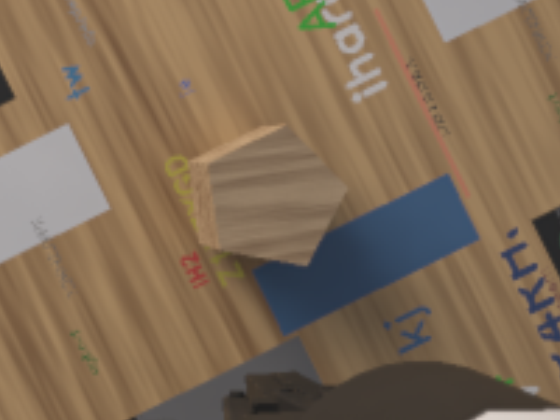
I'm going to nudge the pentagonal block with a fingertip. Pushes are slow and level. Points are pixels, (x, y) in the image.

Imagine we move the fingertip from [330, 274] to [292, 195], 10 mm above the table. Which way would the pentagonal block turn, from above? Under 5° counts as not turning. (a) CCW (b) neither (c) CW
a
